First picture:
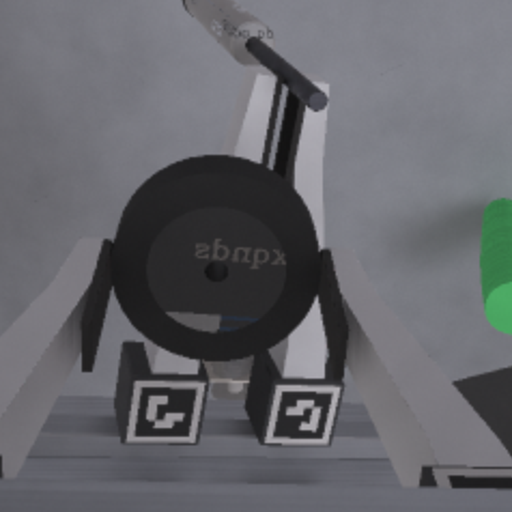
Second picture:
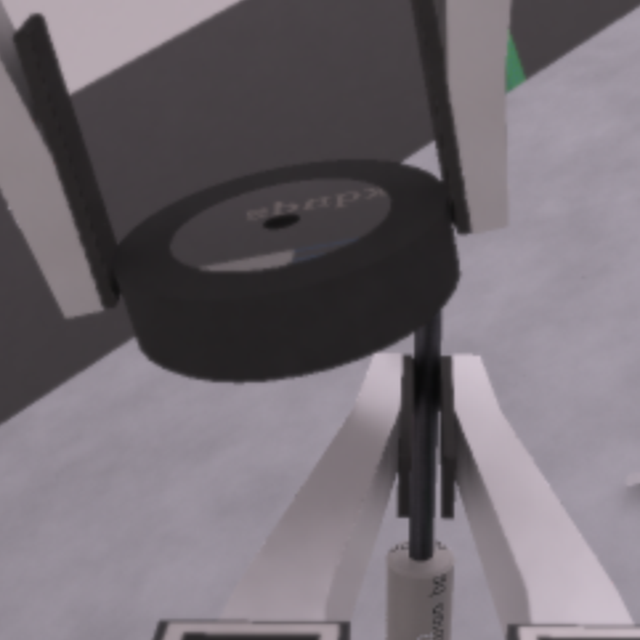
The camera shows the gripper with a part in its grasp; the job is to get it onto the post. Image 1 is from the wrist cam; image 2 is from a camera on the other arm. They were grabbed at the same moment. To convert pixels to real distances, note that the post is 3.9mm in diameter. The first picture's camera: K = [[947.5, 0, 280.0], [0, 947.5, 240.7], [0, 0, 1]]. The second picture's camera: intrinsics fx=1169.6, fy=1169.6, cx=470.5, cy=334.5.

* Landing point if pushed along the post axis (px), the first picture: (213, 239)
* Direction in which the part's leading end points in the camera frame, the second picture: [0.15, 0.87, 0.47]
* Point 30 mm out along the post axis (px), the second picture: (437, 24)
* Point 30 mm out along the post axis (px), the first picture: (374, 151)
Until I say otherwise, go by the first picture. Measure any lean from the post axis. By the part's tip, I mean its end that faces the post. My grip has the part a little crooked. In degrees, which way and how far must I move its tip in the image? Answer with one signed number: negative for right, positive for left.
12°
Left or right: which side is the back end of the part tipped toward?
Left
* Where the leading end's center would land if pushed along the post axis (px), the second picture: (301, 331)
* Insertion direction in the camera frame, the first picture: [-0.26, -0.39, 0.89]
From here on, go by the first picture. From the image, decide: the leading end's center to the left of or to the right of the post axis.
Left
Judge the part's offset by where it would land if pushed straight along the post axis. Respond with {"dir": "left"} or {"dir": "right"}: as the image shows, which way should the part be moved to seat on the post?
{"dir": "right"}
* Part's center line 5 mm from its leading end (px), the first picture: (216, 259)
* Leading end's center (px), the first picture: (217, 247)
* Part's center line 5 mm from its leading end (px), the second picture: (291, 261)
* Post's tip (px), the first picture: (317, 101)
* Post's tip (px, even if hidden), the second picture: (430, 247)
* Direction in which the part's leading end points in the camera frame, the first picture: [-0.05, -0.42, 0.91]
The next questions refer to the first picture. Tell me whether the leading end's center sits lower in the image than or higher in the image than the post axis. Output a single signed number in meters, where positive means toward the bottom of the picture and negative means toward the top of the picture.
0.0251
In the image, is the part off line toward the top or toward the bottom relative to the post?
Toward the bottom
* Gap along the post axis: 0.0037 m
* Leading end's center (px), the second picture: (301, 301)
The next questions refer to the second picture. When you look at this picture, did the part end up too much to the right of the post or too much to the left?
left
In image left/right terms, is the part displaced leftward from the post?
Yes
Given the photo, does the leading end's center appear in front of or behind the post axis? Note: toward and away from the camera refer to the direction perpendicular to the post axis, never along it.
In front
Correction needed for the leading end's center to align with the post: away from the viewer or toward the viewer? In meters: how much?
0.0279 m away
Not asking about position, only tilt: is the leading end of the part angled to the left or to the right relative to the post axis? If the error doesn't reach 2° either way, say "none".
Right
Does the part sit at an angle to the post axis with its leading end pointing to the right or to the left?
Right
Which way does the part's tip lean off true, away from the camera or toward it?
Away
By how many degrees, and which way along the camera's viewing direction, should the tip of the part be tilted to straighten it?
3° toward the camera
